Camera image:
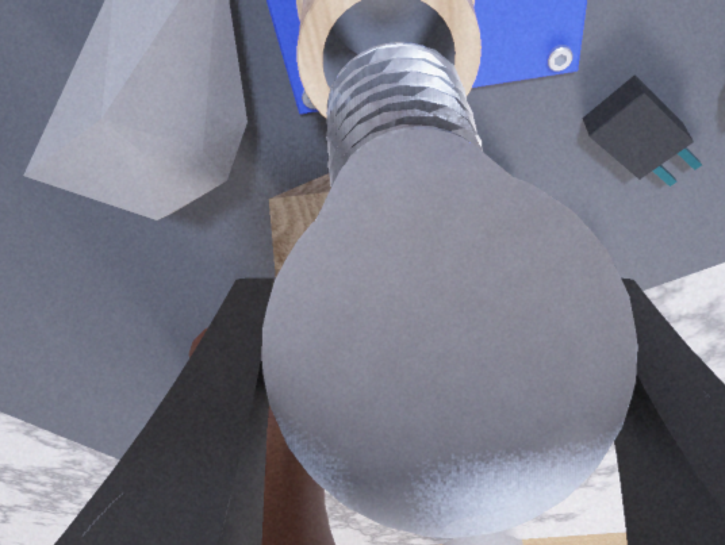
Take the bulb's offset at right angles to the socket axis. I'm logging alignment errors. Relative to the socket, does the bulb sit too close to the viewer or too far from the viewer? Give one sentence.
It sits too close to the viewer.
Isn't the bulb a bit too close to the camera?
Yes
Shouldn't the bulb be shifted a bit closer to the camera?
No
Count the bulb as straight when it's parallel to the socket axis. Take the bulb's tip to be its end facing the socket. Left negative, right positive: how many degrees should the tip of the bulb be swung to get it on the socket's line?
5°
